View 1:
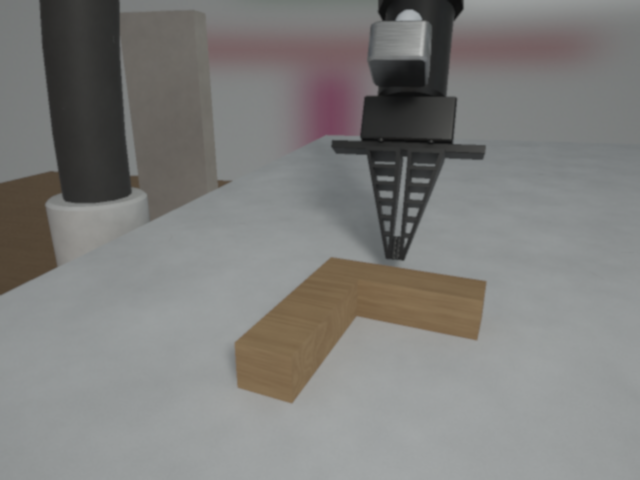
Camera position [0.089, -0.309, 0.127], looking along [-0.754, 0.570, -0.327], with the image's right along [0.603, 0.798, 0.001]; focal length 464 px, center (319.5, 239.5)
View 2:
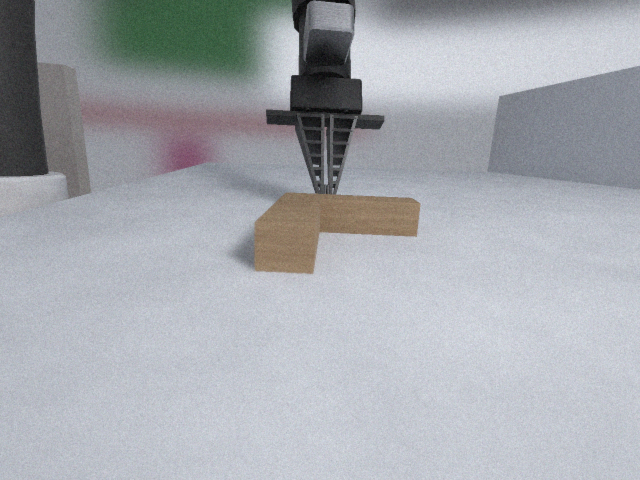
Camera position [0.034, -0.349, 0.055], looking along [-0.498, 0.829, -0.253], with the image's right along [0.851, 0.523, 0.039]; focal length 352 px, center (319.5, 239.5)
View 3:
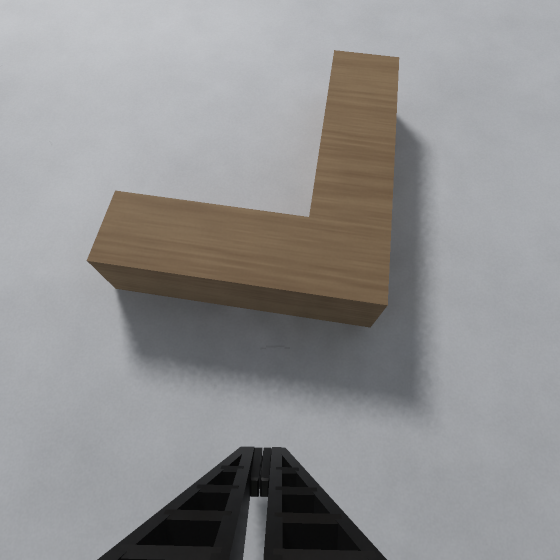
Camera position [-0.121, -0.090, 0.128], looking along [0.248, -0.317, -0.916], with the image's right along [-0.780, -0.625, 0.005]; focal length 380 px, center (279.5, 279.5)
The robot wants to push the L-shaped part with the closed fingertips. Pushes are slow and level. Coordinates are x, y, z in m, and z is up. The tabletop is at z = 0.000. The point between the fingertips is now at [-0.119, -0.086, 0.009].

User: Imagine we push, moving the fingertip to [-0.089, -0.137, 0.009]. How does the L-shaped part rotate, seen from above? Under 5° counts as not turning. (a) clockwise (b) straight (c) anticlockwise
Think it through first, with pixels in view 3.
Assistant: The push goes from [263, 455] to [291, 268].
In view 3, it goes mostly up.
The center of mass is at [299, 204].
The push's line passes through the center of mass.
Pushing up, through the center of mass, slides it with almost no turn.
Answer: b

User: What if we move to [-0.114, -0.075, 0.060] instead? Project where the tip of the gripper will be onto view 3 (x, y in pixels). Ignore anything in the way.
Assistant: [179, 495]
